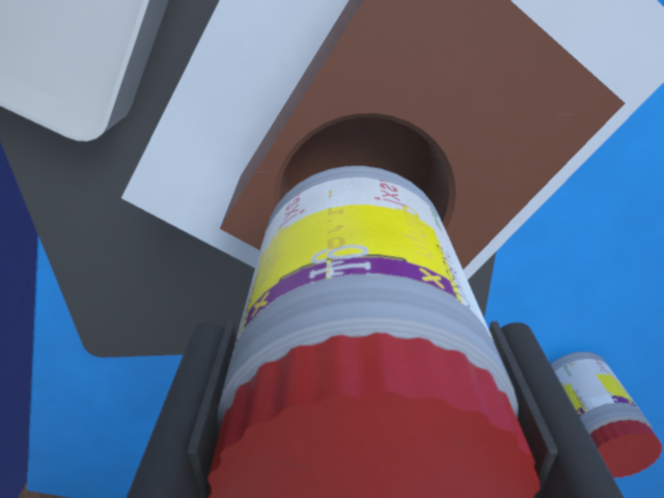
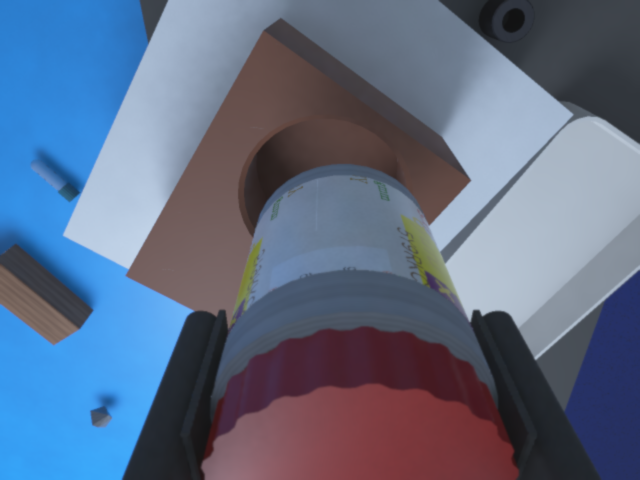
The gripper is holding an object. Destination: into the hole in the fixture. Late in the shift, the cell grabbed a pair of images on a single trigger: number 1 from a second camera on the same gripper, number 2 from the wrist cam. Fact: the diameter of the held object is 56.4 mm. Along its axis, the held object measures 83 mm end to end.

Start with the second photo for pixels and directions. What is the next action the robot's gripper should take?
Shift the object 5.9 mm to the left. Then slide it straight in.
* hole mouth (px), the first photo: (364, 204)
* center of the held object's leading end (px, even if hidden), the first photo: (353, 247)
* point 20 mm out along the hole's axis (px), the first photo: (369, 230)
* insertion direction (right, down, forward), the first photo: [-0.03, -0.51, 0.86]
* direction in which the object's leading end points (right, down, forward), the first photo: [0.00, -0.50, 0.86]
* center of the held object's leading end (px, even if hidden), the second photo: (340, 241)
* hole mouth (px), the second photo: (325, 201)
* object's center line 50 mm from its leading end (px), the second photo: (348, 351)
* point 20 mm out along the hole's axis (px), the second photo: (323, 226)
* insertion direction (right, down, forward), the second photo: [0.03, -0.50, 0.87]
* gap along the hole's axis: 30.9 mm
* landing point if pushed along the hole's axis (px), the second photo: (340, 201)
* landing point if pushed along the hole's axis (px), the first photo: (348, 205)
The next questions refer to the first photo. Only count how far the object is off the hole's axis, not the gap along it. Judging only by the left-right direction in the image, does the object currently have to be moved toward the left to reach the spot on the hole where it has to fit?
No
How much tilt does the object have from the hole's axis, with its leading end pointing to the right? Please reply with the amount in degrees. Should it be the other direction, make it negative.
1.4
